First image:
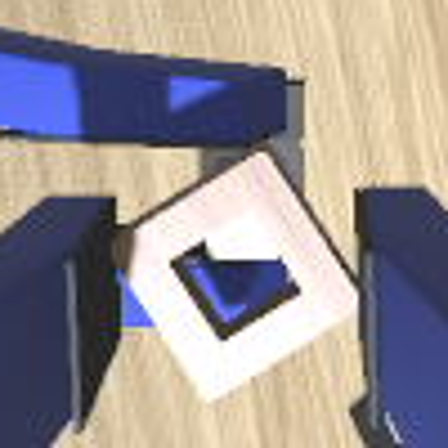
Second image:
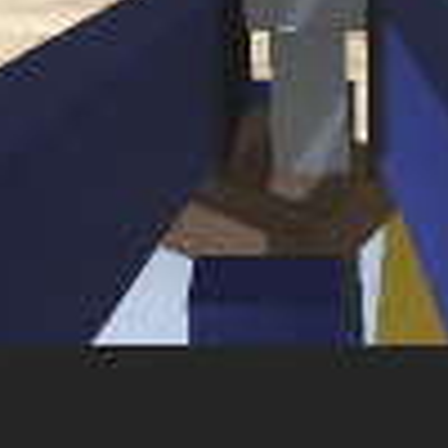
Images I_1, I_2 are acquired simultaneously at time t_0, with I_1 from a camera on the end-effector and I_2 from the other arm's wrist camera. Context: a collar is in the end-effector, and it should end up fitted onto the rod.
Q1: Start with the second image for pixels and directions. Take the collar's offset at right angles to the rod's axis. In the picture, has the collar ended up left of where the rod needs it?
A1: Yes
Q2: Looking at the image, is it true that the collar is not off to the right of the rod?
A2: Yes
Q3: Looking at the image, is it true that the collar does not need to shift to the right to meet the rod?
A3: No
